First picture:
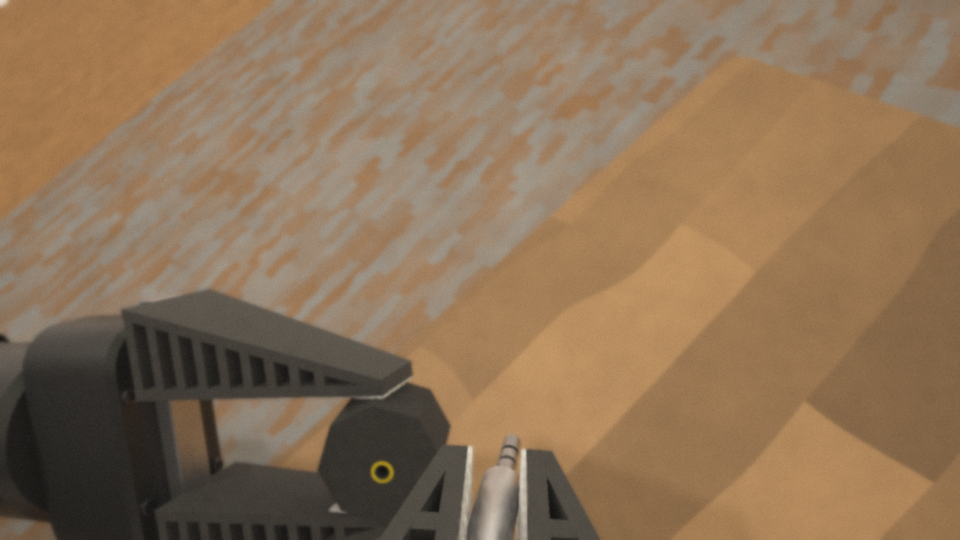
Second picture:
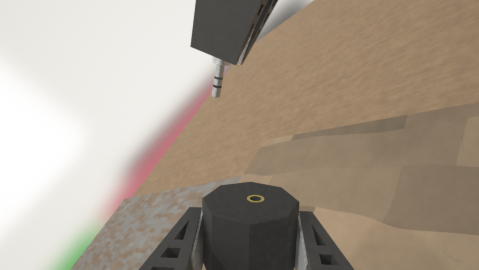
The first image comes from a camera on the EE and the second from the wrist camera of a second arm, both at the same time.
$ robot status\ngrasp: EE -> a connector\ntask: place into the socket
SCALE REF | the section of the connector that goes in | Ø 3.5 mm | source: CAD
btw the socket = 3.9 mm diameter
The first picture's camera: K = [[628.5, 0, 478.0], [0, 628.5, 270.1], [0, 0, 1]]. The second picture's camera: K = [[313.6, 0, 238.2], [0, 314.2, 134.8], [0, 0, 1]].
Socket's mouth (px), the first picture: [382, 472]
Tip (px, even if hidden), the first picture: [512, 440]
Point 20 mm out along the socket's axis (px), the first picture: [364, 512]
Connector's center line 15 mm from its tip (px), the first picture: [501, 487]
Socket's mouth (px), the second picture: [255, 198]
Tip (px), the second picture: [215, 96]
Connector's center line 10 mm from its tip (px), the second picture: [219, 73]
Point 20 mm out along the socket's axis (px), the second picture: [257, 140]
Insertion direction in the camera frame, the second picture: [-0.02, 0.97, 0.22]
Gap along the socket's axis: 30 mm
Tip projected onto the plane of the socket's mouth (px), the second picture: [215, 164]
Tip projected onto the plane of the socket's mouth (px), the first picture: [511, 393]
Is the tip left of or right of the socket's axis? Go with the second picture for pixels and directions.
Left
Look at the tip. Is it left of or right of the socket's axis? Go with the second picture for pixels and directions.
Left
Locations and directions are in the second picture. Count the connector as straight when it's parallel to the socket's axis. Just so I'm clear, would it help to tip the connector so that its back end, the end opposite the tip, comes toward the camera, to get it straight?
No
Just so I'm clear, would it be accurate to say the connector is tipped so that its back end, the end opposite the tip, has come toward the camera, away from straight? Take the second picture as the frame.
Yes
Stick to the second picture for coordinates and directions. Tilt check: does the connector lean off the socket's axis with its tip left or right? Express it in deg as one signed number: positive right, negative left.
-9
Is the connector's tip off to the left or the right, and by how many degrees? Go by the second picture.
The left, 9°
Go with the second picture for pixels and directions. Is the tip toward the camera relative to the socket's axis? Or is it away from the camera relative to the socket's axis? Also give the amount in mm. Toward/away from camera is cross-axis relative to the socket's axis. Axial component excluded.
35 mm away
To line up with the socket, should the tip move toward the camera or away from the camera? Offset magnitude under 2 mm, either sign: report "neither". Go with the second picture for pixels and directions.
Toward
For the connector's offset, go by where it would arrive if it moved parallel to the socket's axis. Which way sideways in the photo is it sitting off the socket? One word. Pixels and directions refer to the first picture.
right
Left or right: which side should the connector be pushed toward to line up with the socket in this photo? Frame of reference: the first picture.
left
